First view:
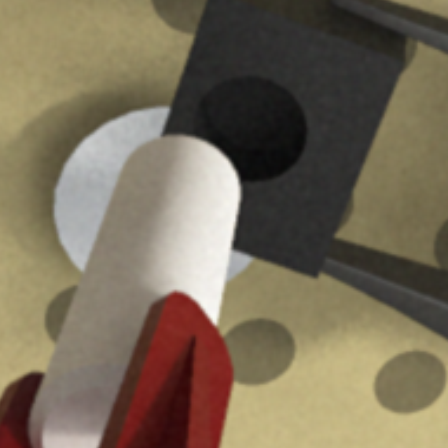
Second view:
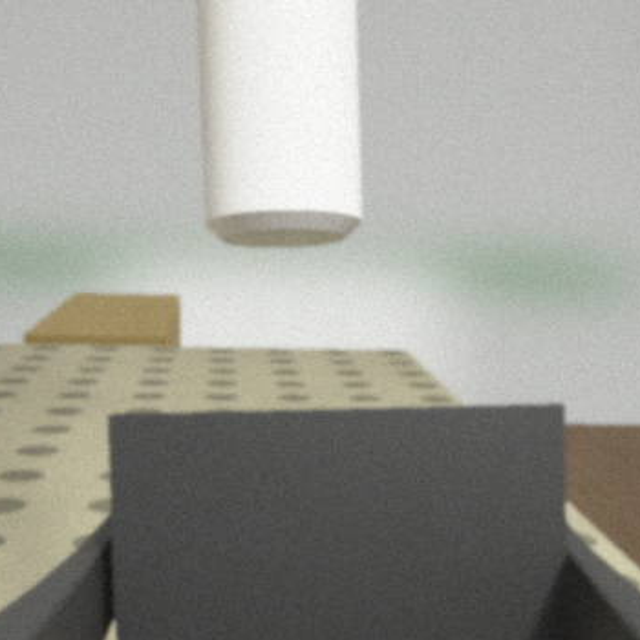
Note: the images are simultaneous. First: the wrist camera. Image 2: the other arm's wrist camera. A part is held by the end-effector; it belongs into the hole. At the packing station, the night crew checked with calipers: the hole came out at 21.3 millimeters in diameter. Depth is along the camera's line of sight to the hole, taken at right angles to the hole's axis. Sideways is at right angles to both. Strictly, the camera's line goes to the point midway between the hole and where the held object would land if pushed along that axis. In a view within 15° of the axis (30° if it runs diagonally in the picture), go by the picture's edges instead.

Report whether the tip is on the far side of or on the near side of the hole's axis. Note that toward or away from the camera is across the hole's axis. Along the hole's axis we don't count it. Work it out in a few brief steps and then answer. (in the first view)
The first view: tip at (180, 186), hole at (250, 130)
The second view: tip at (283, 238), hole at (330, 414)
Let g be the gap along the axis, d the offset away from the first view's camera, and s the offset to the right in the first view
s ≈ -8.5 mm
In the first view it looks 12.7 mm out along the axis: 0.38 g + 0.93 d + 0.04 s = 12.7
In the second view it looks 23.2 mm out along the axis: 1.0 g + 0.03 s = 23.2
Solving: g = 23.5 mm, d = 4.4 mm
So: far side

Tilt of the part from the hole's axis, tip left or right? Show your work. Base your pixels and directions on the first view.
Tip at (180, 186)
30 mm back along its center line: (157, 267)
If it were straight, that would be at (150, 263)
The difference has a component of 8.3 px right
At about 6.65 px/mm, that's 8.3 / 6.65 = 1.2 mm
Its rear end leans asin(1.2 / 30) = 2° that way, so its tip points left
So: left

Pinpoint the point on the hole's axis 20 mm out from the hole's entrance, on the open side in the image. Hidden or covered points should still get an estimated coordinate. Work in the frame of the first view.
(237, 171)

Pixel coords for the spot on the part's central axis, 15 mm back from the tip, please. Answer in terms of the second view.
(280, 121)

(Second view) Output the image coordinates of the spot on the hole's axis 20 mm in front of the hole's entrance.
(325, 253)

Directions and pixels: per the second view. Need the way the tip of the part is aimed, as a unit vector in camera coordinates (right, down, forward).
[0.03, 1.00, 0.09]

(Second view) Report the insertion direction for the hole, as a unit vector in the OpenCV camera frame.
[0.03, 1.00, 0.05]

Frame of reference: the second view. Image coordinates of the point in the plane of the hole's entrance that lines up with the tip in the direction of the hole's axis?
(289, 417)

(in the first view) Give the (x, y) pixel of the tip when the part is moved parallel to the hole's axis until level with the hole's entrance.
(199, 136)

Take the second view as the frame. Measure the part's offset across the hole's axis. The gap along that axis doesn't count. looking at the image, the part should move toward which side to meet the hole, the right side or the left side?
the right side

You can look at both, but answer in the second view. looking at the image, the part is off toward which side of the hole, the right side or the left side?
the left side

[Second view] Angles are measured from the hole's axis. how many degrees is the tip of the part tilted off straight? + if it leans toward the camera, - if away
-2°
